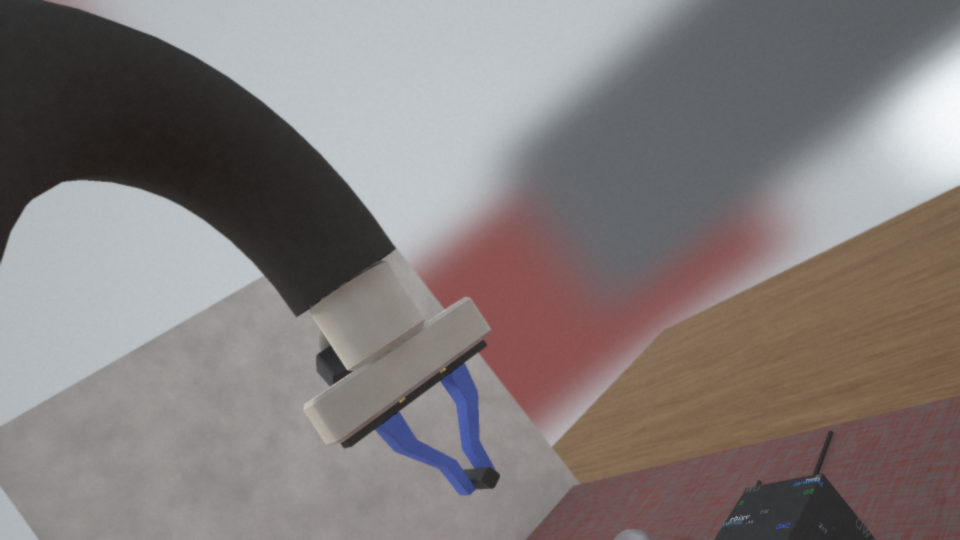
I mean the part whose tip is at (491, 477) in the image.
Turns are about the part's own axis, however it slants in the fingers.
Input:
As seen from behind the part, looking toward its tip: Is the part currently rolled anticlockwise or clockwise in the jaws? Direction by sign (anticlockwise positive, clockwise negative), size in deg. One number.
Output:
-22
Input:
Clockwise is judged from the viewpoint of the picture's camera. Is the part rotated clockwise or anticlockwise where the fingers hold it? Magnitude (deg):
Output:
anticlockwise, 22 deg
